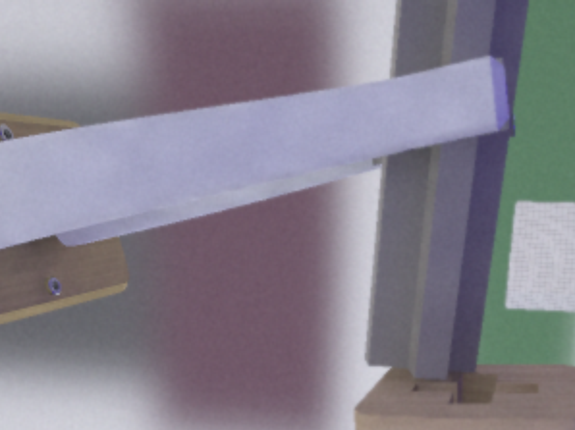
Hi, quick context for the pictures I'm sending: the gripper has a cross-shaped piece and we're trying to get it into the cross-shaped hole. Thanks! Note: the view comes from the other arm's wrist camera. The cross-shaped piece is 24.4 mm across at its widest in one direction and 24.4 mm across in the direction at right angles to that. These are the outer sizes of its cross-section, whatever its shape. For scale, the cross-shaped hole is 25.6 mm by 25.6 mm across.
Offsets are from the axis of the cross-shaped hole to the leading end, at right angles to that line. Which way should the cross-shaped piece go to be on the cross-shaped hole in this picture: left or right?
right

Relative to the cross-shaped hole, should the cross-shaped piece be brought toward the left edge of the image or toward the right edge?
It should be brought toward the right edge.

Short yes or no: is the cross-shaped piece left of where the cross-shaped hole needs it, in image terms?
Yes

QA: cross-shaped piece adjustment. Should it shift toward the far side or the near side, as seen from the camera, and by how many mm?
Near side, 14 mm

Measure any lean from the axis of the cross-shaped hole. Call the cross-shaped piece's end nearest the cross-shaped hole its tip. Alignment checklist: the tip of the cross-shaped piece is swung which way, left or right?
left

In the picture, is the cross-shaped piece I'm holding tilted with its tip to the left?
Yes

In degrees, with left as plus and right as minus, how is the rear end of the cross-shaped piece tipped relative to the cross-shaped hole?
-8°
